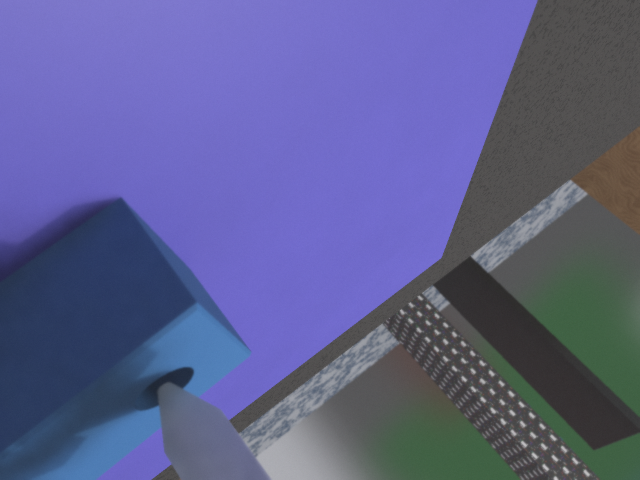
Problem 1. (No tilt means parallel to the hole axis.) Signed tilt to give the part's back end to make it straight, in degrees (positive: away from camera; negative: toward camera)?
+6°

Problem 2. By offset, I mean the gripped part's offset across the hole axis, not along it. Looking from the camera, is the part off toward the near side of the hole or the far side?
Near side

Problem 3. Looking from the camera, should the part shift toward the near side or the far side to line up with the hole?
Far side
